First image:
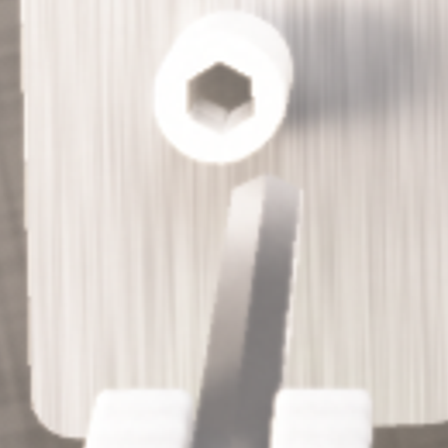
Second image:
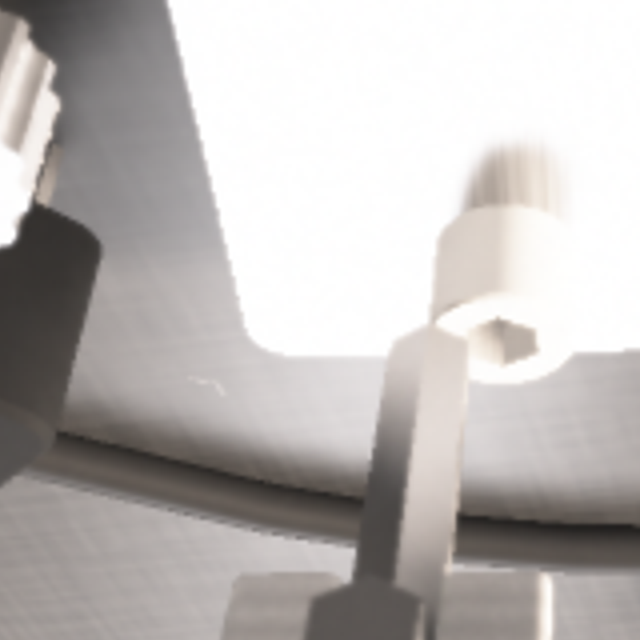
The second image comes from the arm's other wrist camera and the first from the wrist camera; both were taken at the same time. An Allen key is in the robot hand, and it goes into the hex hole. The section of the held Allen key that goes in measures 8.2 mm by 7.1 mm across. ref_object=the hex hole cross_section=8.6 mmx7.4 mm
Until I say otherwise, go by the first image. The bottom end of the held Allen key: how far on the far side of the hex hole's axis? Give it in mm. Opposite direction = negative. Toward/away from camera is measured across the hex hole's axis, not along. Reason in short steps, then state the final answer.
The first image: leading end at (267, 202), hex hole at (220, 98)
The second image: leading end at (430, 355), hex hole at (500, 342)
Let g be the gap along the axis, d the offset away from the first image's camera, and s the offset to the right in the first image
s ≈ 8.3 mm
In the first image it looks 8.1 mm out along the axis: 0.28 g + 0.96 d - 0.08 s = 8.1
In the second image it looks 1.3 mm out along the axis: 0.83 g - 0.54 d - 0.13 s = 1.3
Solving: g = 7.4 mm, d = 7.0 mm
Answer: 7.0
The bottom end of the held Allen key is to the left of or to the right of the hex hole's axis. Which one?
right
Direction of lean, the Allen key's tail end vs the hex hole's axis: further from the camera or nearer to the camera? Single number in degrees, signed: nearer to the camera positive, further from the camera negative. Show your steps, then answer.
Leading end at (267, 202)
30 mm back along its center line: (239, 420)
If it were straight, that would be at (240, 317)
The difference has a component of 107.1 px further from the camera
At about 11.41 px/mm, that's 107.1 / 11.41 = 9.4 mm
Its tail end leans asin(9.4 / 30) = 18° that way, so its leading end points nearer to the camera
Answer: -18
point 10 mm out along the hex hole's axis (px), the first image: (209, 124)
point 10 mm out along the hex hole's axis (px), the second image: (495, 435)
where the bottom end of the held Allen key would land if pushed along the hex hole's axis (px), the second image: (436, 286)
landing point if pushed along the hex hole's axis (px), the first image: (272, 179)
